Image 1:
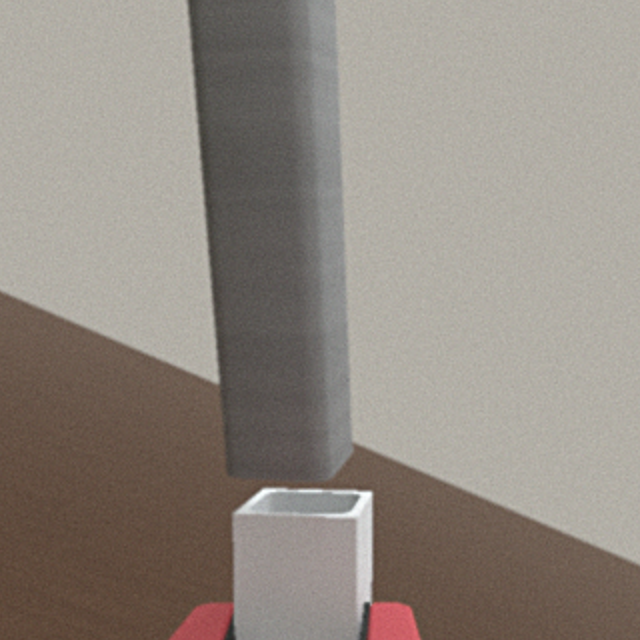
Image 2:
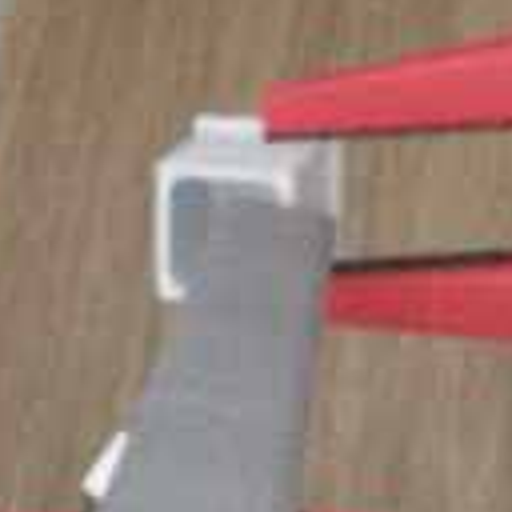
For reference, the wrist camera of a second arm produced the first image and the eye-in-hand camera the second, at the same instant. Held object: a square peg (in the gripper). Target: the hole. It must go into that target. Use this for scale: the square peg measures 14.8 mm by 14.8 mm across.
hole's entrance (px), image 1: x=307, y=502
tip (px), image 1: x=291, y=461
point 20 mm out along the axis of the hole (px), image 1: x=307, y=368
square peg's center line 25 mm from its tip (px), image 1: x=281, y=281
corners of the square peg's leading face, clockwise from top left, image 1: x=220, y=477, x=261, y=443, x=356, y=448, x=327, y=483
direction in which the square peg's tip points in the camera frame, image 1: [0.02, 0.96, 0.28]
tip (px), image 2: x=271, y=261
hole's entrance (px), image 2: x=224, y=235
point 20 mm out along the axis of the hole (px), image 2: x=176, y=282
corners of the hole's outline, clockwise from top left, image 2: x=167, y=174, x=282, y=181, x=282, y=296, x=168, y=288
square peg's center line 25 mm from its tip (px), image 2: x=253, y=332
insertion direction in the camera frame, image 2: [0.19, -0.21, 0.96]
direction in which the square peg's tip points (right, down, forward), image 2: [0.02, -0.23, 0.97]
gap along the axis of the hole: 7.4 mm
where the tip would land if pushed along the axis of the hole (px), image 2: x=286, y=244
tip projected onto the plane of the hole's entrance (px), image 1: x=292, y=514
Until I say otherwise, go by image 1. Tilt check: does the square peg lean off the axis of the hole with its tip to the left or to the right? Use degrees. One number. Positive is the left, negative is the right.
-3
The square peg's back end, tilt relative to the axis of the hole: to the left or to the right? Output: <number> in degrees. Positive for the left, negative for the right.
3
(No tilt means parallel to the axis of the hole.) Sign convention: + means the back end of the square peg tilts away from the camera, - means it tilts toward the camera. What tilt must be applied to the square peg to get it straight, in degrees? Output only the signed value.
+9
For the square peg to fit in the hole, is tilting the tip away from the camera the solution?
No
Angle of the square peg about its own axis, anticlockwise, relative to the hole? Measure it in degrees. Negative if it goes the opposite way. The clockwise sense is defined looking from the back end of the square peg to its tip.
-7
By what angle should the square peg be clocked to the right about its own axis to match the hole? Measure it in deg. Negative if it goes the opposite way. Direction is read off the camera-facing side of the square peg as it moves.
7
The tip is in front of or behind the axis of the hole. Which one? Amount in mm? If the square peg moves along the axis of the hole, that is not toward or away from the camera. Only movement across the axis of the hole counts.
7.7 mm in front
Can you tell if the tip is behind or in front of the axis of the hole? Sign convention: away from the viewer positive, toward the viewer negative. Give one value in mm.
-7.7
